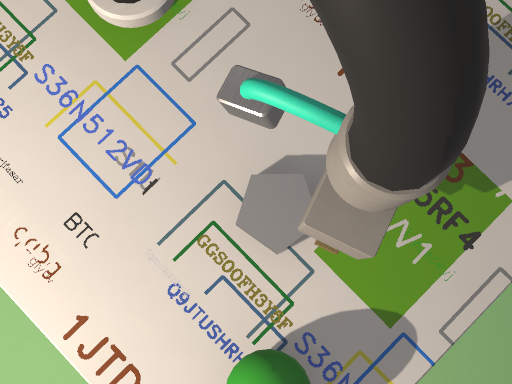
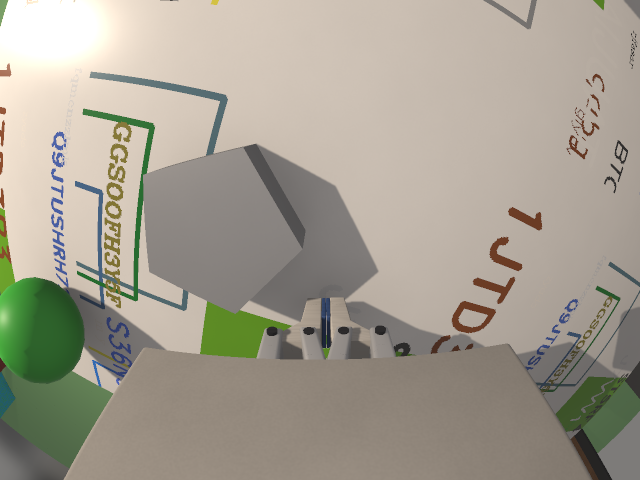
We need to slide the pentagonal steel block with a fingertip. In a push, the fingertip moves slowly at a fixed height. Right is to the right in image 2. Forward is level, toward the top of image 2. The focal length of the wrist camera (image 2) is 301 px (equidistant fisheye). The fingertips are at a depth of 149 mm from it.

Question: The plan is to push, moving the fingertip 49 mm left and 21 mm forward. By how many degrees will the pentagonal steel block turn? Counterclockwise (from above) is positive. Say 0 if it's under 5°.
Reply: -30

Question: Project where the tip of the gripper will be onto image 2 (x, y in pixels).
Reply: (225, 276)

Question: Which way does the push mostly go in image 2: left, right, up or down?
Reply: left

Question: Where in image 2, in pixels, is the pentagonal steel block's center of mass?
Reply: (217, 226)

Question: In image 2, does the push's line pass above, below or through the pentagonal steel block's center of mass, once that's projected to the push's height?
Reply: Below it

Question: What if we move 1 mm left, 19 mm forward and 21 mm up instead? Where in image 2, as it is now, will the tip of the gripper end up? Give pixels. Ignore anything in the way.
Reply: (323, 304)
